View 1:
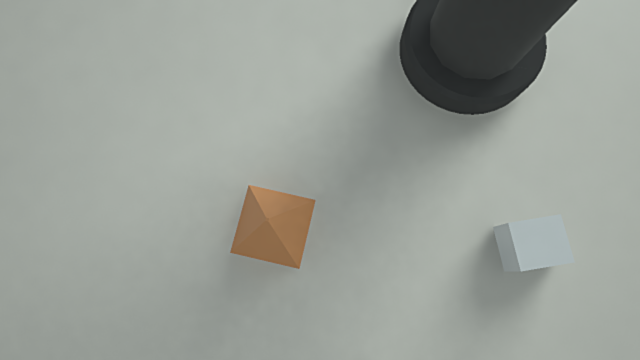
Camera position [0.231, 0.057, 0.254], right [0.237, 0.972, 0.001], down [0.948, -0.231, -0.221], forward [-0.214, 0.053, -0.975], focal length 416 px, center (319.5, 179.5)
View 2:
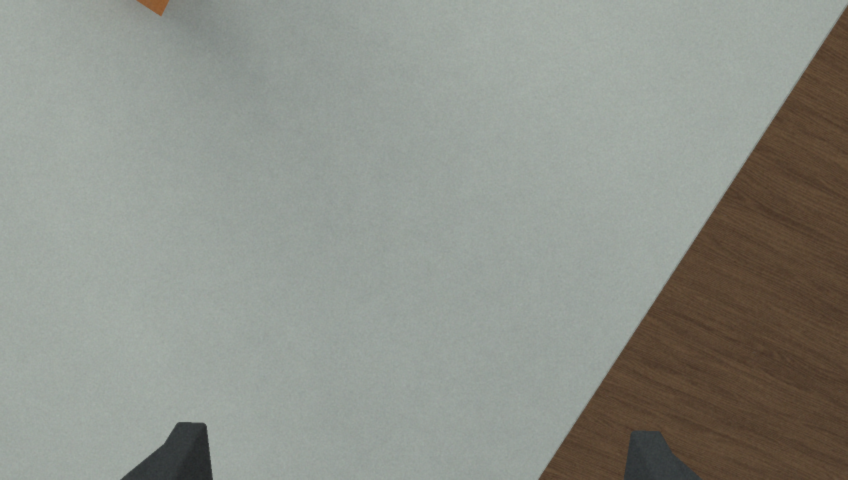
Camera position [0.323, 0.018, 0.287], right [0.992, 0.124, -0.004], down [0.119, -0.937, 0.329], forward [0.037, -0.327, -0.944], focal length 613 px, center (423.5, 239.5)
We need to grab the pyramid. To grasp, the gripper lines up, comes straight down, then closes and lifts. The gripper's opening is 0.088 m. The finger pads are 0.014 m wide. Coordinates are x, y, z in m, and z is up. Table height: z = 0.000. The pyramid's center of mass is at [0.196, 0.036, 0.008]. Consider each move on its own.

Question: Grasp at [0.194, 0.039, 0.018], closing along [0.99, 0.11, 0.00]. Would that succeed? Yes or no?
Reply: No

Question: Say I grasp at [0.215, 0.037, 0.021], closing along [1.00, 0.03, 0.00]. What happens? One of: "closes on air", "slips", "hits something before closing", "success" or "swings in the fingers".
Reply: slips
